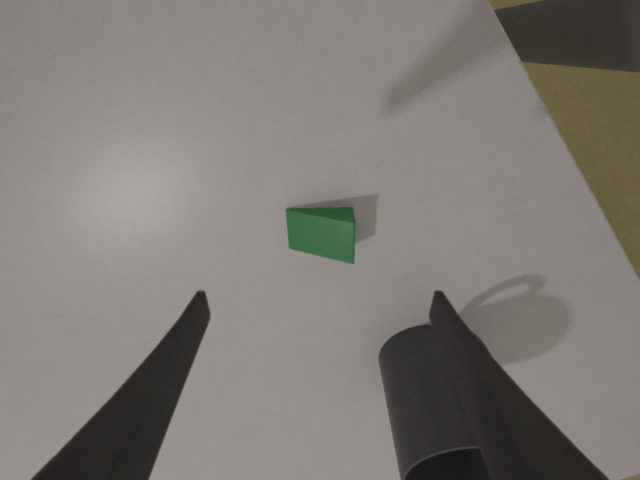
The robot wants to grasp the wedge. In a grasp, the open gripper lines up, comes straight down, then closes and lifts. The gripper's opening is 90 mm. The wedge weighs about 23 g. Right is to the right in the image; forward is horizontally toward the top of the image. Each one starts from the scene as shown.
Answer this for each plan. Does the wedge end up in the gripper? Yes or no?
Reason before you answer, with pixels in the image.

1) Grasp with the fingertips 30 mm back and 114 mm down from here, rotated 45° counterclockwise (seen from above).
Open fingertips: (281, 263) and (365, 188)
Their height above the table: 8 mm
Way in: clear.
The fingers overlap it by 17 mm from their tips.
They meet a corner or a slope.
That's too steep for friction to hold.
Answer: No

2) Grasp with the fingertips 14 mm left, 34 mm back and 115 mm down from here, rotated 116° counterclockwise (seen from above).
Open fingertips: (272, 182) and (326, 275)
Their height above the table: 8 mm
Way in: clear.
The fingers overlap it by 8 mm from their tips.
They meet a corner or a slope.
That's too steep for friction to hold.
Answer: No

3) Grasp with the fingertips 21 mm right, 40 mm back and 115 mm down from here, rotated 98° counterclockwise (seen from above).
Open fingertips: (340, 184) and (352, 284)
Their height above the table: 7 mm
Way in: clear.
The fingers overlap it by 18 mm from their tips.
Width at the pads: 36 mm
Once gripped, the pads press on it about 5° from head-on.
Weight: about 23 g
Center of mass: (328, 233), 15 mm horizontally from the middle of where it's gripped
The pads can hold that.
Answer: Yes
